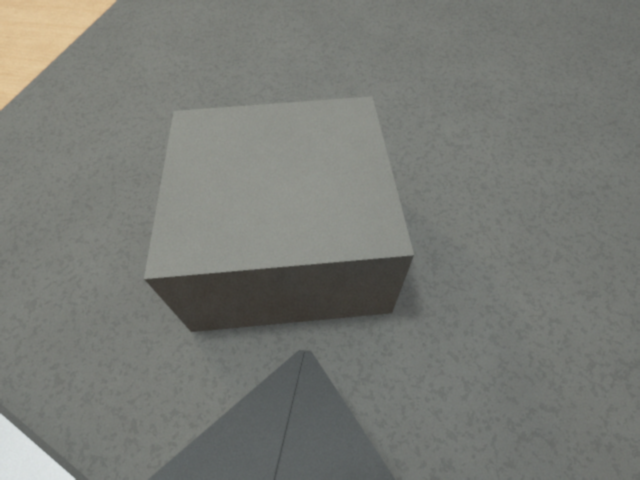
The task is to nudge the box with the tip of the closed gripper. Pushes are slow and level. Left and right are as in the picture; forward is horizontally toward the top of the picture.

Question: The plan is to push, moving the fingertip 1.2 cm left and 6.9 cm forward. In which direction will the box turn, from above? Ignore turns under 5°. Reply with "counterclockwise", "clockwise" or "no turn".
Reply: no turn

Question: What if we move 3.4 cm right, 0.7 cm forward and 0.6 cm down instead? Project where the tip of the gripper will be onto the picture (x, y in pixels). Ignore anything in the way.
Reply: [385, 341]

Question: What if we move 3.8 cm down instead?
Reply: [308, 376]
